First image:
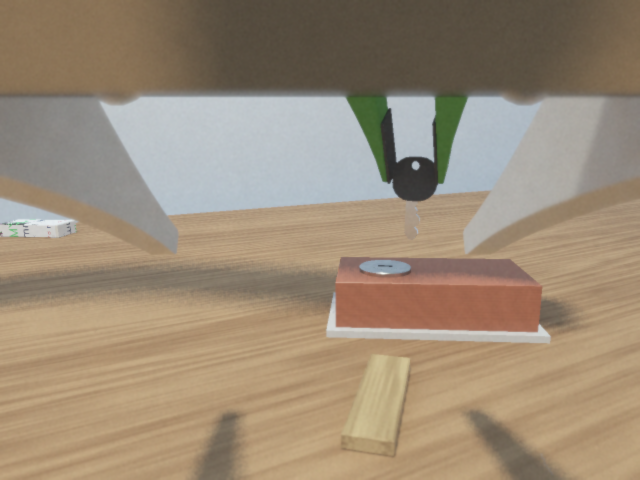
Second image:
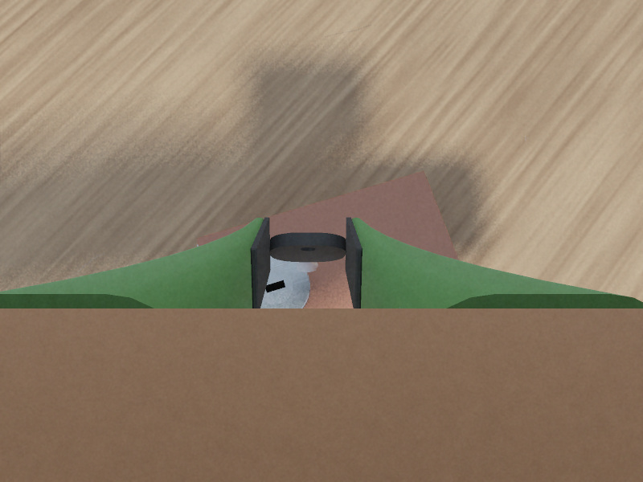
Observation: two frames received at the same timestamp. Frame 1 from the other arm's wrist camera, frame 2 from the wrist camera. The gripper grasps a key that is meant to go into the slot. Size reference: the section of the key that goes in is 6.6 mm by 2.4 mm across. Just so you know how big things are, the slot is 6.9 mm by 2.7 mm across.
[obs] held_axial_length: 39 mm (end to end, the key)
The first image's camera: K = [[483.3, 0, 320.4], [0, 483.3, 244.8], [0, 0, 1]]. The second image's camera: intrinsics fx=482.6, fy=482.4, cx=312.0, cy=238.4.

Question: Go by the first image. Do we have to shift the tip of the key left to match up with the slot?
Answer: yes
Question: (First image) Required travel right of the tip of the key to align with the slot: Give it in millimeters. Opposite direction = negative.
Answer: -12
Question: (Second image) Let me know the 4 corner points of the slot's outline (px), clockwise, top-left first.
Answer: (264, 285), (283, 280), (285, 287), (266, 292)
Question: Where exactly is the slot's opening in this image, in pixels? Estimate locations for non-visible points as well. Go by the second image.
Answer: (275, 286)
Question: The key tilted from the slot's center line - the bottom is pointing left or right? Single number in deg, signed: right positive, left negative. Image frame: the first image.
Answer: -1.4
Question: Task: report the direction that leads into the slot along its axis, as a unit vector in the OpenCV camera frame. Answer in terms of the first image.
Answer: [0.01, 0.98, 0.22]
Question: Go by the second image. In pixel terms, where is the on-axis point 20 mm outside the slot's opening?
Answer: (270, 276)
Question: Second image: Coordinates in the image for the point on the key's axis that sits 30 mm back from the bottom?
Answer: (307, 247)
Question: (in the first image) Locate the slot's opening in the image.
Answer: (385, 266)
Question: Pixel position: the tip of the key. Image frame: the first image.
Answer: (411, 239)
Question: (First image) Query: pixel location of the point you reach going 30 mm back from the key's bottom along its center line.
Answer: (415, 175)
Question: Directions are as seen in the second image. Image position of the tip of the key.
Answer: (306, 268)
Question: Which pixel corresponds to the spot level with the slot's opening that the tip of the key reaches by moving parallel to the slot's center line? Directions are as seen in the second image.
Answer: (307, 275)
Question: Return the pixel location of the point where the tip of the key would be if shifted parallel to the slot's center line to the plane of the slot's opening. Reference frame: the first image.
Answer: (410, 266)
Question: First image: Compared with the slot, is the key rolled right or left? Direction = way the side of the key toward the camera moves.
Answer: left
